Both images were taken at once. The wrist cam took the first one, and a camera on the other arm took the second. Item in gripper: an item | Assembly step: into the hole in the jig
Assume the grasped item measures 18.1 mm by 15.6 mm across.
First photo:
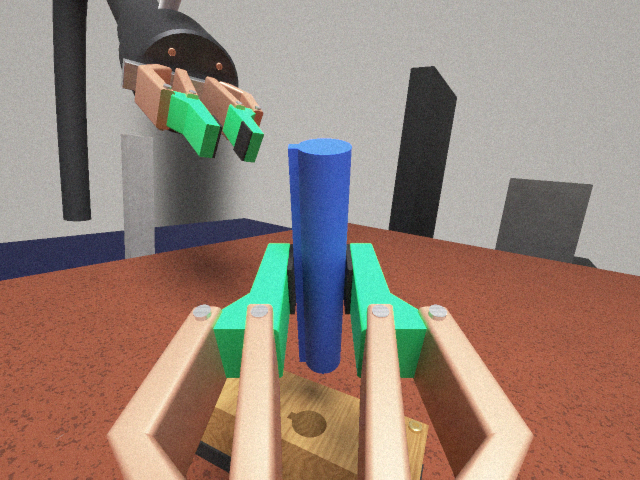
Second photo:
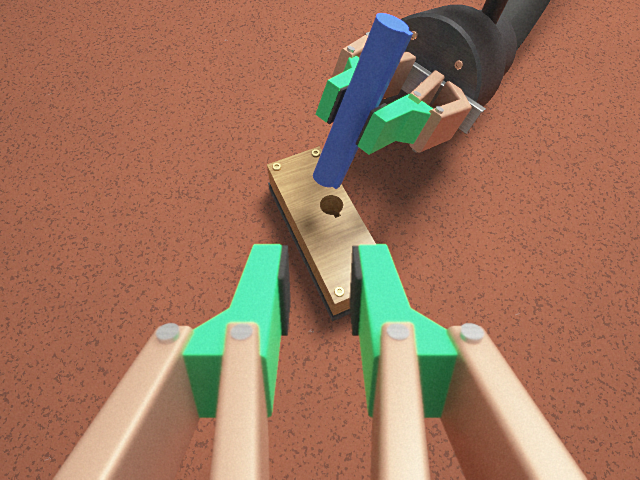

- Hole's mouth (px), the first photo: [309, 423]
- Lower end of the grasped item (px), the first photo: [322, 358]
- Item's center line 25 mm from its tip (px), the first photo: [323, 318]
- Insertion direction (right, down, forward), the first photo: [-0.09, 0.97, 0.21]
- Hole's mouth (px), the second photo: [331, 204]
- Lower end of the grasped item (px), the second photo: [324, 178]
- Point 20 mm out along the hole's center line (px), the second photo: [332, 187]
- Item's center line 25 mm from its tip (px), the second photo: [339, 145]
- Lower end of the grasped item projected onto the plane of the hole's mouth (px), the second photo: [324, 205]
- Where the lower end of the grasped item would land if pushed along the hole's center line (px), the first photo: [316, 417]
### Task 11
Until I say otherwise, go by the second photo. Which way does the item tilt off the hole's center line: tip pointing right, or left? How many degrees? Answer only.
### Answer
17 deg left
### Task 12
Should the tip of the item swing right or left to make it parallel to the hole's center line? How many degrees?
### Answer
17 deg right
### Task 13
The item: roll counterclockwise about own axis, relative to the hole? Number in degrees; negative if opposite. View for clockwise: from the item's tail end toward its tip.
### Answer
26
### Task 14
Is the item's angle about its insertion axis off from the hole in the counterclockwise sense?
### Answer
Yes.
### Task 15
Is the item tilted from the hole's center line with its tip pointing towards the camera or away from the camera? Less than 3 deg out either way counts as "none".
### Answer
Towards
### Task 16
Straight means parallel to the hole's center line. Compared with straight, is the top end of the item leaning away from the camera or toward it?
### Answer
Away
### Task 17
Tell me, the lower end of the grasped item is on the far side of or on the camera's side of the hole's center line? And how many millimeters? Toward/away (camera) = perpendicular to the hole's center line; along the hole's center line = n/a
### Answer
0.9 mm to the camera's side
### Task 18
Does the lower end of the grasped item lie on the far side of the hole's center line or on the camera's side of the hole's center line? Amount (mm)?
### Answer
0.9 mm to the camera's side
